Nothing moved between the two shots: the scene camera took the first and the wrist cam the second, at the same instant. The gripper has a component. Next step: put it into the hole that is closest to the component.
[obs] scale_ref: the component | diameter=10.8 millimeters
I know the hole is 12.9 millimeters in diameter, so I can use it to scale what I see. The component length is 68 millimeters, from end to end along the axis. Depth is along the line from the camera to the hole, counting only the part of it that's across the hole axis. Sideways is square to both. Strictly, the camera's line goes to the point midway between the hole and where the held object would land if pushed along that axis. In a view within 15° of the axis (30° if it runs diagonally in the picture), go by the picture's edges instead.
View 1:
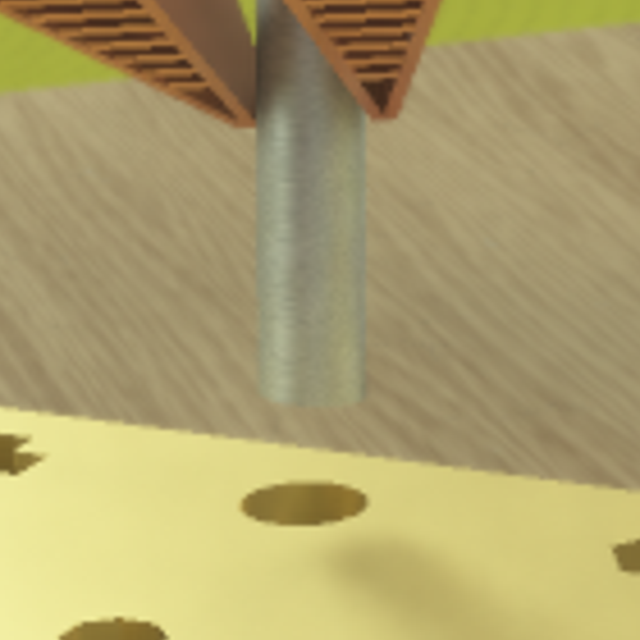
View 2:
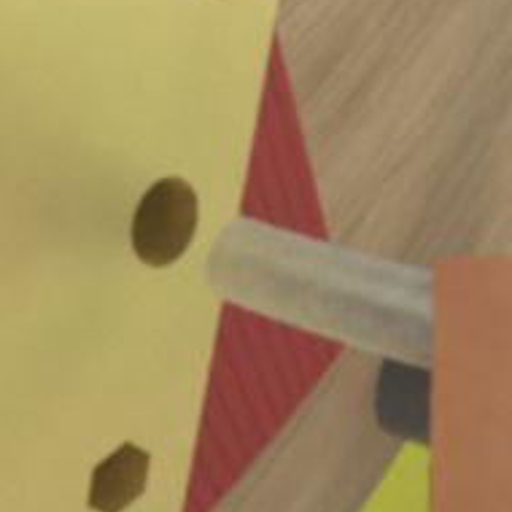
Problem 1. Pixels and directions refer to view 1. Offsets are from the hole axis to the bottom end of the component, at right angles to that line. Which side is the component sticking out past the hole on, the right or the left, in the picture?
right
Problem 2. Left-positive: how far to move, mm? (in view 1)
1.8 mm
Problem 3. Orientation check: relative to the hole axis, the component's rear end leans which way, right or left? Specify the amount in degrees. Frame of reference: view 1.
right, 4°
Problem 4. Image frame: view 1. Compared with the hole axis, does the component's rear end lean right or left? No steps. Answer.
right
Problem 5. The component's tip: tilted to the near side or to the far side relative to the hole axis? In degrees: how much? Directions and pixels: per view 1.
near side, 3°
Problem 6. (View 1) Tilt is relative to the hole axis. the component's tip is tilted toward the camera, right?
yes
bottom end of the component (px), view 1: (312, 392)
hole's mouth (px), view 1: (303, 503)
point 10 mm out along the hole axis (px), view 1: (295, 405)
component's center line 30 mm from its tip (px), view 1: (310, 92)
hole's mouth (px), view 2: (166, 222)
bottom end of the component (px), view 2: (232, 257)
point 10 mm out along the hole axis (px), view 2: (224, 241)
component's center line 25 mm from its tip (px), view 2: (416, 316)
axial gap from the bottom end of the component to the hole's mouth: 11.3 mm
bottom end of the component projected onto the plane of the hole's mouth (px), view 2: (166, 234)
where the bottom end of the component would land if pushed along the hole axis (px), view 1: (321, 504)
